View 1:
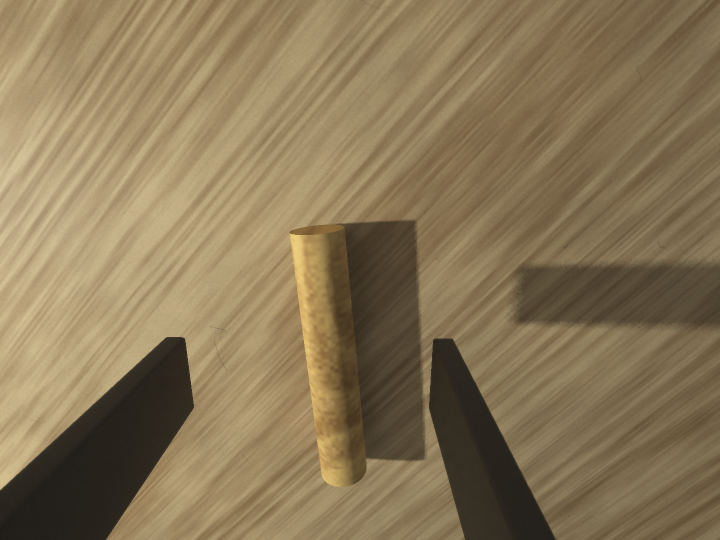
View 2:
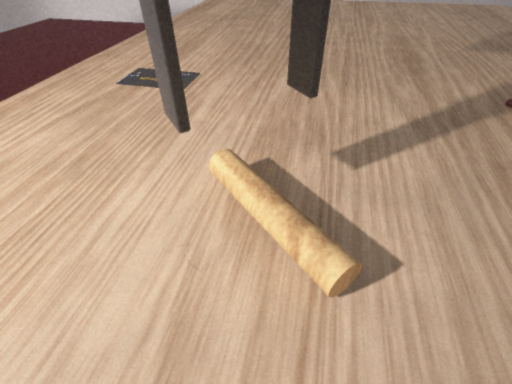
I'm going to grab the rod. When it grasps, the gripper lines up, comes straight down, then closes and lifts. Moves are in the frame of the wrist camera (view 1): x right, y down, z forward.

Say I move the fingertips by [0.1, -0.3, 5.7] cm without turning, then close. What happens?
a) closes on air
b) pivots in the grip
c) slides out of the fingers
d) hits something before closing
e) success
e

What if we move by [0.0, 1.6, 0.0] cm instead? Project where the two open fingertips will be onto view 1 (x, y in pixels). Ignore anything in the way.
[191, 430] and [430, 431]

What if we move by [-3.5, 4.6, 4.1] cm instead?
[147, 463] and [321, 464]
